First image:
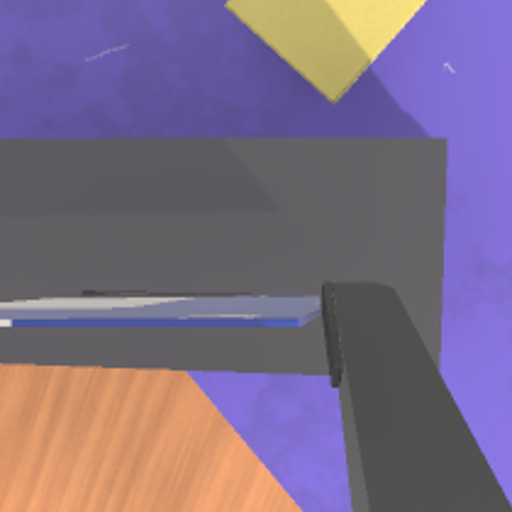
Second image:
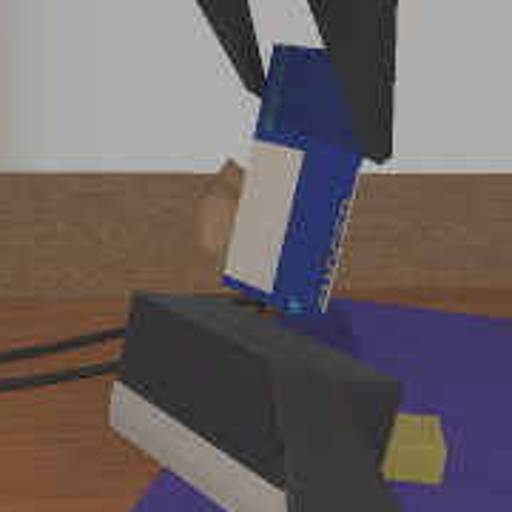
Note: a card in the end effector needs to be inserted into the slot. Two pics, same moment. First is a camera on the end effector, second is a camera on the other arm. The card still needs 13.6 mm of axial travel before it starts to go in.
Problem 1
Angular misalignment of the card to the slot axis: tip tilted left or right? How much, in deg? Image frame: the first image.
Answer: 0°
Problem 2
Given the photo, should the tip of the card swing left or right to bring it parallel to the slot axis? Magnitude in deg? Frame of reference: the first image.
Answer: 0°
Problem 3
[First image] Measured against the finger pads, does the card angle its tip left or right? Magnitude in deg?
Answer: Right, 12°
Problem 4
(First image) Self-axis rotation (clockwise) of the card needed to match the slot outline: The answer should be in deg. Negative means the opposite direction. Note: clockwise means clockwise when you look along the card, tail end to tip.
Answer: 2
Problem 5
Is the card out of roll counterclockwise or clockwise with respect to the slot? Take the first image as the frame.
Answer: Counterclockwise
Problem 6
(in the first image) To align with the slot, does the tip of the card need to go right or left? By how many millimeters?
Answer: Right, 1.2 mm
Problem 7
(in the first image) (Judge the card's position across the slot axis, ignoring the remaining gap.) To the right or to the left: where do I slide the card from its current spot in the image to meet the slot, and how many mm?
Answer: To the right, 1.2 mm
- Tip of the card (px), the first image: [197, 299]
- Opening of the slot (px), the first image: [216, 296]
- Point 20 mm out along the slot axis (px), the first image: [197, 299]
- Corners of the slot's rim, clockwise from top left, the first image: [86, 290], [353, 296], [352, 303], [86, 296]
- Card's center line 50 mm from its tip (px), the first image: [129, 310]
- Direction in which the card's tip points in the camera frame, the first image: [0.19, -0.07, 0.98]
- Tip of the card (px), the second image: [268, 304]
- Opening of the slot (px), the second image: [262, 342]
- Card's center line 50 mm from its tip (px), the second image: [301, 161]
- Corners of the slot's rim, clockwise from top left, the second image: [218, 321], [221, 321], [310, 365], [308, 365]
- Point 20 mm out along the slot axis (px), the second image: [274, 287]
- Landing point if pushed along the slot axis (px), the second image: [259, 341]
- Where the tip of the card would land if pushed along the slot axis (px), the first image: [211, 297]
